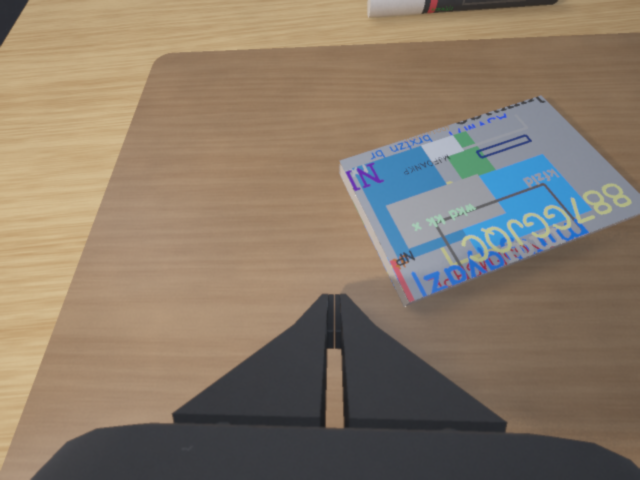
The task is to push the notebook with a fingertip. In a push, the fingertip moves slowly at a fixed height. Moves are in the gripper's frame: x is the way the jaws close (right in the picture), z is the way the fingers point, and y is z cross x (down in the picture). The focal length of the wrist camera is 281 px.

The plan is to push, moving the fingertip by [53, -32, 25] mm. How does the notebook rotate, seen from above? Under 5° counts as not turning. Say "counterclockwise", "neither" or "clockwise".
neither

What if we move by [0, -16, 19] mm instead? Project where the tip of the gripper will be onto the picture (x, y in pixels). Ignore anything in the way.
[333, 254]
